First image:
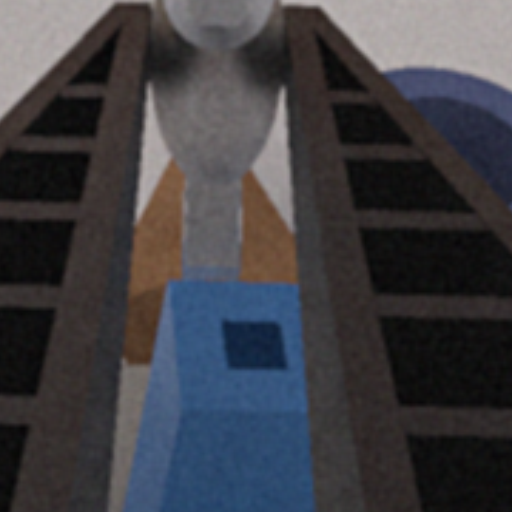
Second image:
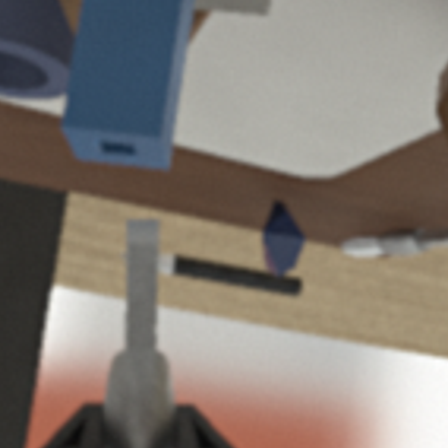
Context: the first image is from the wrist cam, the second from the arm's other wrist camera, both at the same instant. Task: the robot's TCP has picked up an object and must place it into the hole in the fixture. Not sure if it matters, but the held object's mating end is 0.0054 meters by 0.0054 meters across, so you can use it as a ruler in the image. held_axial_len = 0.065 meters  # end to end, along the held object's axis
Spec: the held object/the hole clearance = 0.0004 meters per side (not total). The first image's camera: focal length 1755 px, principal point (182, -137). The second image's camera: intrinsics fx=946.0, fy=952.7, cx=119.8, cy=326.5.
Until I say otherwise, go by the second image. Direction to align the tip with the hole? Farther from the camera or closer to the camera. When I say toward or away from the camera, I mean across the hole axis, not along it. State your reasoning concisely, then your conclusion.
The second image: tip at (142, 226), hole at (117, 149)
The first image: tip at (211, 256), hole at (254, 344)
Let g be the gap along the axis, d the offset away from the second image's camera, and s the offset to the right in the second image
s ≈ 6.2 mm
In the second image it looks 11.6 mm out along the axis: 0.95 g + 0.3 d - 0.01 s = 11.6
In the first image it looks 6.8 mm out along the axis: 0.67 g + 0.74 d - 0.11 s = 6.8
Solving: g = 12.7 mm, d = -1.4 mm
Answer: farther

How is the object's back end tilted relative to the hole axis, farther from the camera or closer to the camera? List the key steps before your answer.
If it were straight, the object would be seen about 77° from end-on
It's seen about 61° from end-on
Its back end leans 77 - 61 = 16° closer to the camera, so its tip points farther from the camera
Answer: closer

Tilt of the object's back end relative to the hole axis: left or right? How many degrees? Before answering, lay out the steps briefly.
Tip at (142, 226)
30 mm back along its center line: (139, 402)
If it were straight, that would be at (114, 409)
The difference has a component of 22.1 px right
At about 6.4 px/mm, that's 22.1 / 6.4 = 3.5 mm
Its back end leans asin(3.5 / 30) = 7° that way, so its tip points left
Answer: right, 7°

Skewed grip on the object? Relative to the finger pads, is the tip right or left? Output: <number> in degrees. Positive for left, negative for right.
0
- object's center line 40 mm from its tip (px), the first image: (218, 8)
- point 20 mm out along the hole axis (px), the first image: (289, 201)
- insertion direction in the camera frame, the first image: [-0.14, 0.82, 0.55]
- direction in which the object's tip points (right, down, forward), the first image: [0.00, 0.66, 0.76]
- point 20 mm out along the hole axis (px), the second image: (98, 266)
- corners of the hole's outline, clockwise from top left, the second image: (96, 141), (133, 145), (137, 157), (101, 153)
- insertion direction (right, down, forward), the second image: [0.16, -0.98, 0.12]
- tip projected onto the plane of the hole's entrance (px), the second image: (154, 153)
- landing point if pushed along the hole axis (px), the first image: (192, 343)

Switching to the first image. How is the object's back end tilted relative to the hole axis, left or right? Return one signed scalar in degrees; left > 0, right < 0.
5

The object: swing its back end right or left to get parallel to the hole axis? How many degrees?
right, 5°

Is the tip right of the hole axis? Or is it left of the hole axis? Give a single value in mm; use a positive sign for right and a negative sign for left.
-6.0

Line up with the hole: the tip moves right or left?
right

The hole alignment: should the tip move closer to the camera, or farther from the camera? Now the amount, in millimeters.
farther, 1.9 mm

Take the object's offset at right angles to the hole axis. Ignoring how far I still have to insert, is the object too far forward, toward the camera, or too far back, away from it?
It's too far forward.
